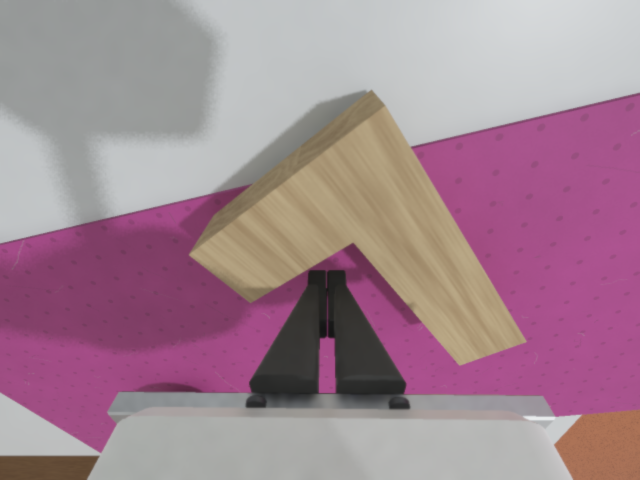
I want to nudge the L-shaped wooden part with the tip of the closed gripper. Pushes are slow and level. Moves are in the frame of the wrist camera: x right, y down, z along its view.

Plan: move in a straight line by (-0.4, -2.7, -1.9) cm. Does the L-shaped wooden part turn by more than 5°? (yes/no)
yes

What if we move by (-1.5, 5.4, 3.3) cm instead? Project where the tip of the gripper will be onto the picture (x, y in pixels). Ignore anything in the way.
(297, 373)
